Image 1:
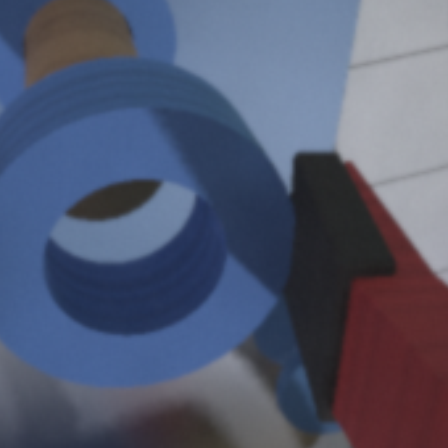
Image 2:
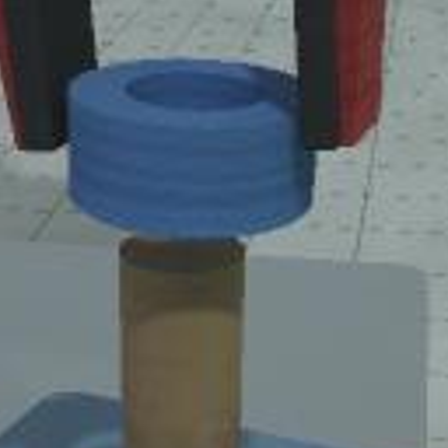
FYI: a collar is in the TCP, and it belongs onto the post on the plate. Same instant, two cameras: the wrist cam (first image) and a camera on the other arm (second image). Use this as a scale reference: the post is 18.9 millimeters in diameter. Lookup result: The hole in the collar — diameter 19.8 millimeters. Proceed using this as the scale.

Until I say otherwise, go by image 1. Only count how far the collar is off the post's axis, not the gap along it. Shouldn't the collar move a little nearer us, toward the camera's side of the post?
Yes
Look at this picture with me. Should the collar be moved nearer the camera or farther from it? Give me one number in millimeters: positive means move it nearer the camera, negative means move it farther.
+0.8 mm
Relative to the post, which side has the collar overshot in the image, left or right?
Right
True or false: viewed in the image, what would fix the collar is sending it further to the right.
False
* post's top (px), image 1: (98, 158)
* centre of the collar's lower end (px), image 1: (116, 194)
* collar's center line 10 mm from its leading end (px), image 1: (129, 236)
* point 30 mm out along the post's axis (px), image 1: (122, 291)
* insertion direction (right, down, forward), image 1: [-0.11, -0.38, 0.92]
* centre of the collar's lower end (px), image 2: (190, 194)
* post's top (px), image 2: (181, 249)
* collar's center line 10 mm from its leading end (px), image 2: (193, 127)
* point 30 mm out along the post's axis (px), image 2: (182, 44)
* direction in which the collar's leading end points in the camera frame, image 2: [-0.03, 0.87, 0.50]
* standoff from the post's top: 8.8 mm
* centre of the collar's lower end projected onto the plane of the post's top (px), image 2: (190, 251)
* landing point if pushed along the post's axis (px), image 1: (109, 161)
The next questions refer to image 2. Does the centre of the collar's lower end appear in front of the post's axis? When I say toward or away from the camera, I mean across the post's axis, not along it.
yes
